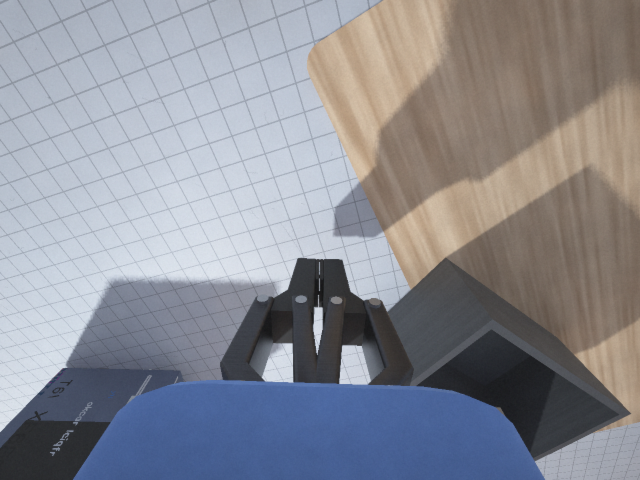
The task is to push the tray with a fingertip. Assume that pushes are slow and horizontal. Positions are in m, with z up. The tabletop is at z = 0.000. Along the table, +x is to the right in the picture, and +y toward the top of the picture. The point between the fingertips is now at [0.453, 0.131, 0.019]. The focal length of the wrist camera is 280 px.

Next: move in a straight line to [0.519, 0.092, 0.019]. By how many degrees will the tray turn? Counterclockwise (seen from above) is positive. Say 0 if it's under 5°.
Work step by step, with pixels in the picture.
The push goes from [319, 272] to [431, 330].
In the picture, it goes mostly right.
The center of mass is at [482, 356].
The push's line passes through the center of mass.
Pushing right, through the center of mass, slides it with almost no turn.
Answer: 0
